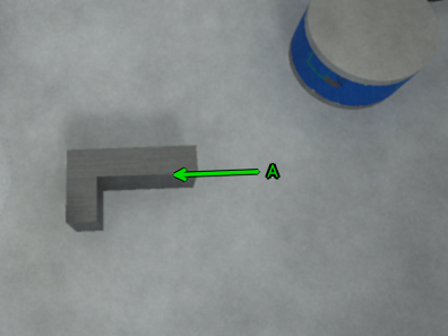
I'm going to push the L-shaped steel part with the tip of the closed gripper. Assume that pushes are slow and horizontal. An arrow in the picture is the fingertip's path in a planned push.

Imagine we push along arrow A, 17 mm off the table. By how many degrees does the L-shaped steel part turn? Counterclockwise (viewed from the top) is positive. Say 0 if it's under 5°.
0

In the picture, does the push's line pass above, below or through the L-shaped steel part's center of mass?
Through it

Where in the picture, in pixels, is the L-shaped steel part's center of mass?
(121, 178)

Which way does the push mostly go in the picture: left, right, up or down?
left

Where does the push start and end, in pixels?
From (257, 171) to (175, 174)
